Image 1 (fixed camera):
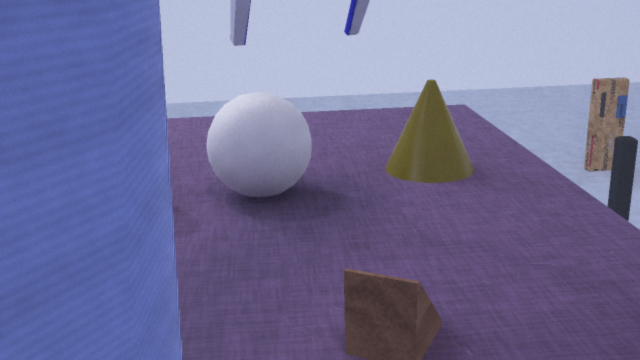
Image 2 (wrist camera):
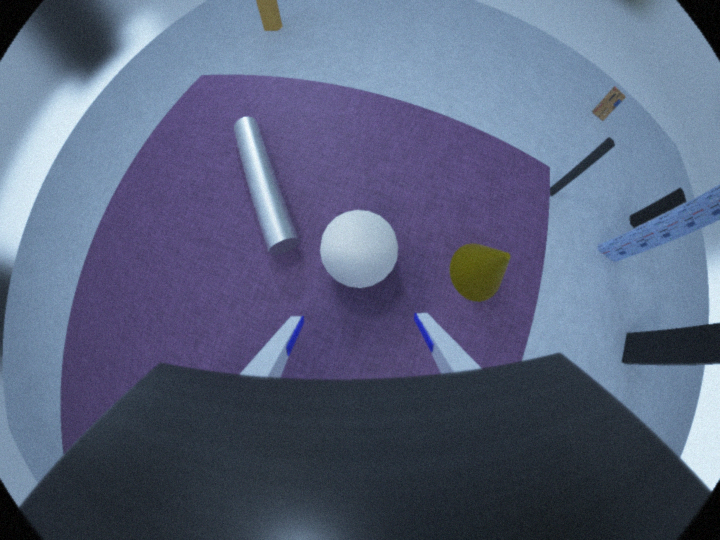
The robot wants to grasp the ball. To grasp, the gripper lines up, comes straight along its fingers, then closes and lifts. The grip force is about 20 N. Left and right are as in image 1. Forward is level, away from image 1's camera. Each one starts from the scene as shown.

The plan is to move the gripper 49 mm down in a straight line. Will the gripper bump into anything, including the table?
No

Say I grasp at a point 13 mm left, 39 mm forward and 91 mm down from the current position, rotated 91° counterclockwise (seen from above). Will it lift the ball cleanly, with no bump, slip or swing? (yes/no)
no
